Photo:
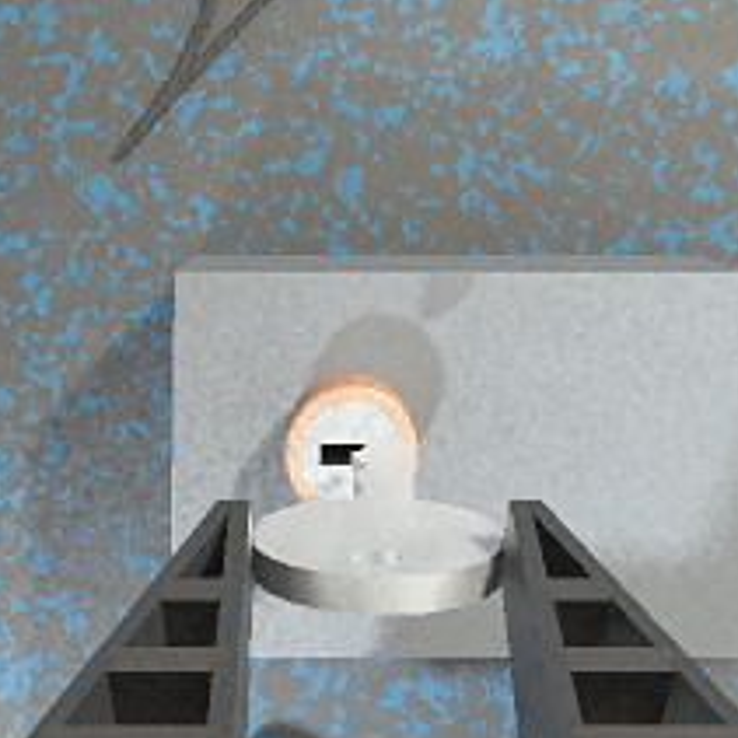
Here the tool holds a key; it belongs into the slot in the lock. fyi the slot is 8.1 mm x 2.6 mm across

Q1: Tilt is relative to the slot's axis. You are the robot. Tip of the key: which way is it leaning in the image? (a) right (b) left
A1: a

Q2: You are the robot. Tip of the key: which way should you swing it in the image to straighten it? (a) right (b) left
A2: b

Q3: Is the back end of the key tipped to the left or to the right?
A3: left

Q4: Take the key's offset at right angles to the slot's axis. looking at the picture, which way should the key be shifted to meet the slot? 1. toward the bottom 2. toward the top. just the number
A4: 1

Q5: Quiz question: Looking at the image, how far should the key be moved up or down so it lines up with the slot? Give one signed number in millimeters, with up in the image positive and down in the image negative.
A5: -3 mm

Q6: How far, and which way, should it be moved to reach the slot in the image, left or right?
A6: 3 mm left

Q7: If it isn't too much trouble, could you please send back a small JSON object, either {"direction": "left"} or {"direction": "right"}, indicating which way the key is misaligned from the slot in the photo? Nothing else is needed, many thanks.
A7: {"direction": "right"}

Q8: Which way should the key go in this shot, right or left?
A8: It should go left.
